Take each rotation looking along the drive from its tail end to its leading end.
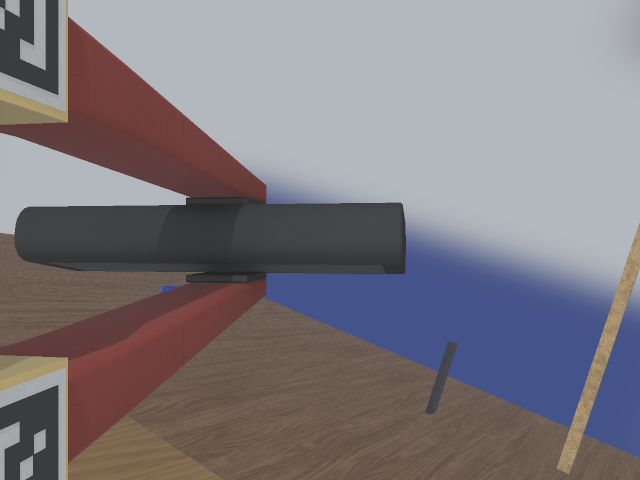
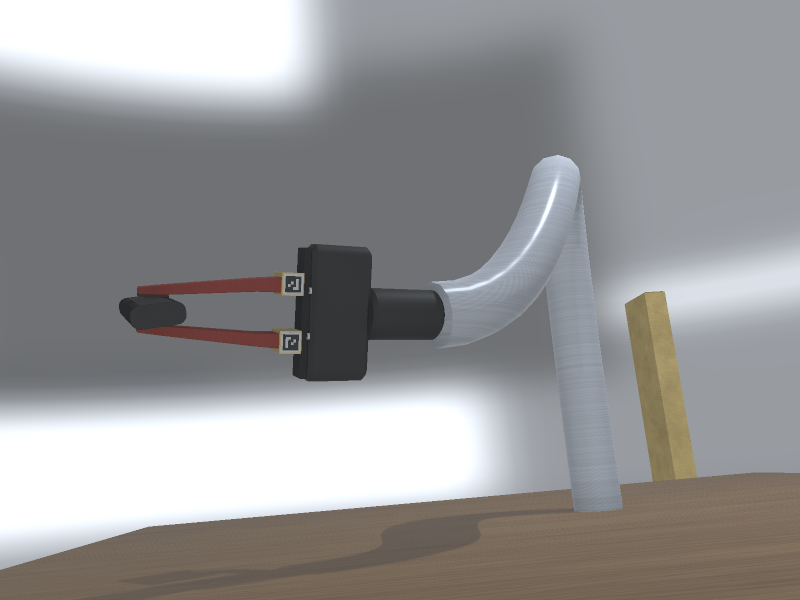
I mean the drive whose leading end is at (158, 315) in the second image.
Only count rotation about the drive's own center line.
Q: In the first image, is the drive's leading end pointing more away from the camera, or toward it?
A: Away

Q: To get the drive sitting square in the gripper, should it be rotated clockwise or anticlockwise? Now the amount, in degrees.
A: 9° anticlockwise
